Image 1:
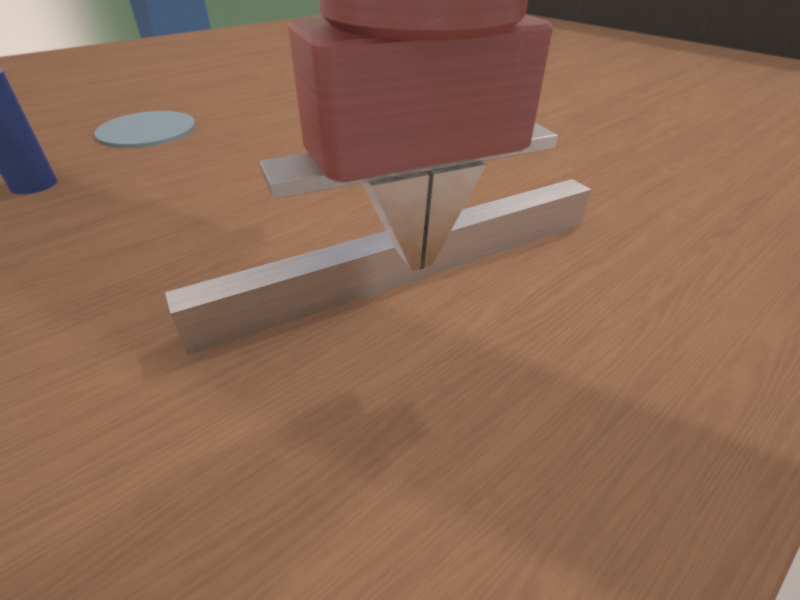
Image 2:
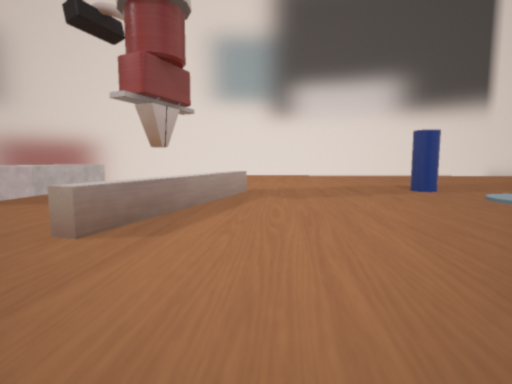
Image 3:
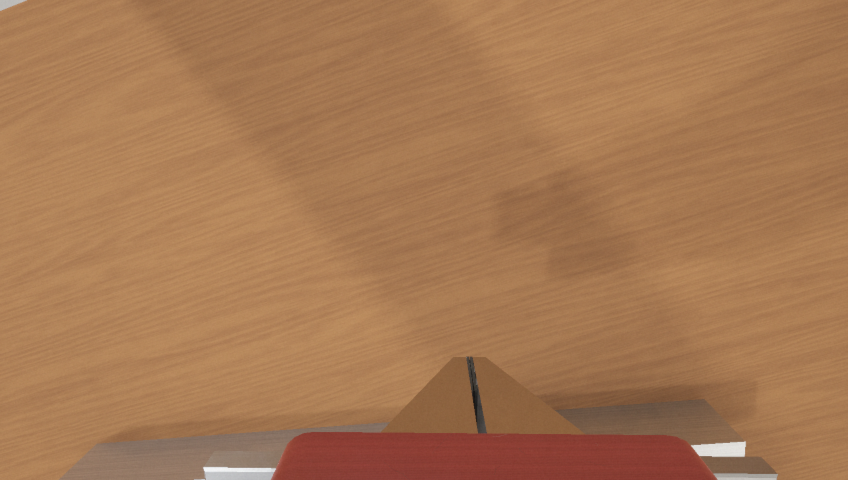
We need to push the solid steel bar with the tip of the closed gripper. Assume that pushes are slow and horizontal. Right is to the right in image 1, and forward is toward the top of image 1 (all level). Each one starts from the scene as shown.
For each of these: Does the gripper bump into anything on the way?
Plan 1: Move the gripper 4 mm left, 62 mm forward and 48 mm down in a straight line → Yes.
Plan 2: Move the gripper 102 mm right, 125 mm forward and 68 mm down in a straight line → Yes.
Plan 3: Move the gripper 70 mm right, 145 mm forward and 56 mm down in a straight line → Yes.
